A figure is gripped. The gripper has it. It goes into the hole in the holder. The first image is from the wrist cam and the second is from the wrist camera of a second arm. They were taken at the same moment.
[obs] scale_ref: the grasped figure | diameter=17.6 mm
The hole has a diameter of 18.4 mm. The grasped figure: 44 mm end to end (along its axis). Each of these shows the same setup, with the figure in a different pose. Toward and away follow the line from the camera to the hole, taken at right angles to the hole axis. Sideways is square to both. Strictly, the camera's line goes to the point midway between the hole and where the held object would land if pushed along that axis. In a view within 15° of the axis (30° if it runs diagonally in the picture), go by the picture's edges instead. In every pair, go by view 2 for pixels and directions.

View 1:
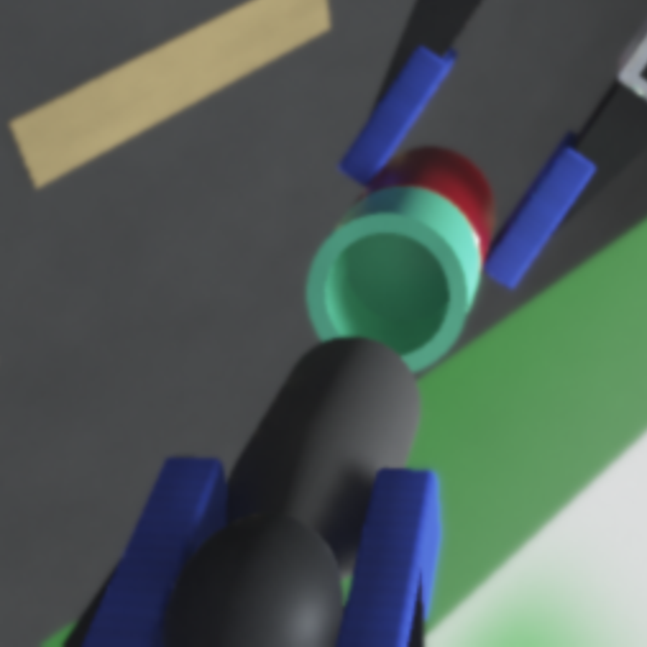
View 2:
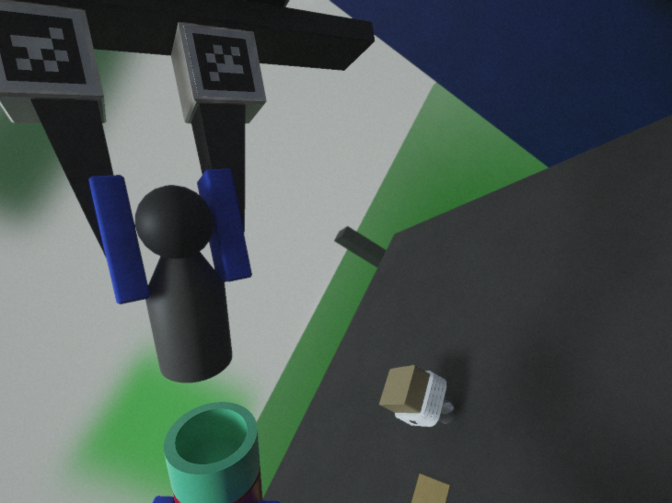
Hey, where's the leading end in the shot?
(197, 361)

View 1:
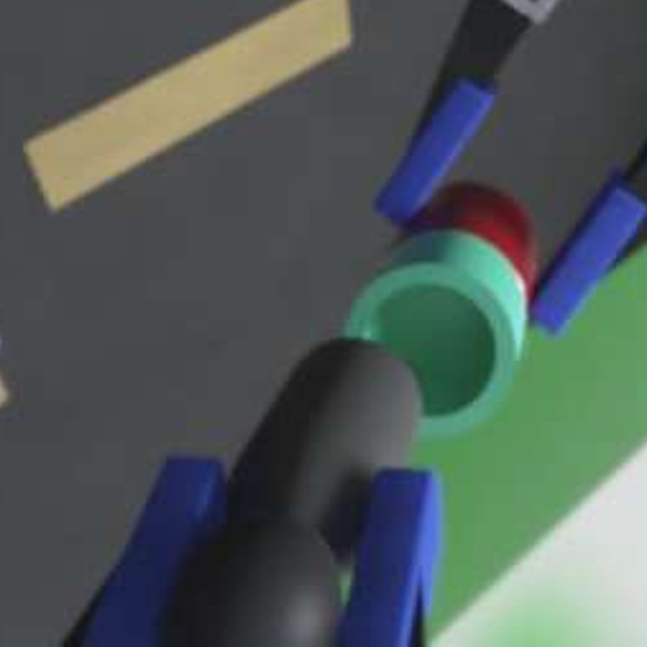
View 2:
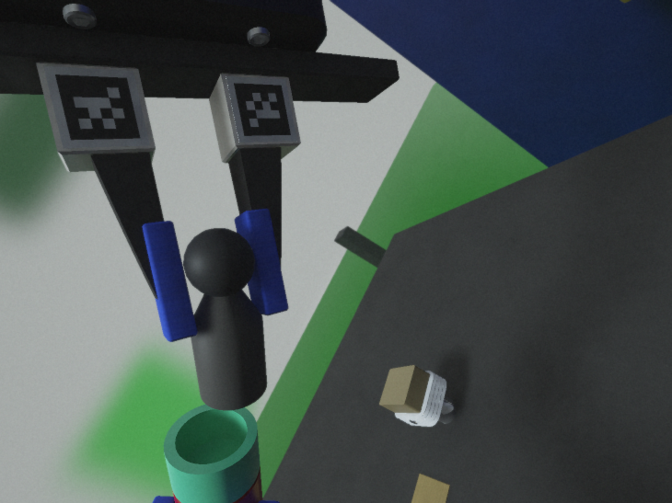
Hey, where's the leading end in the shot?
(234, 387)
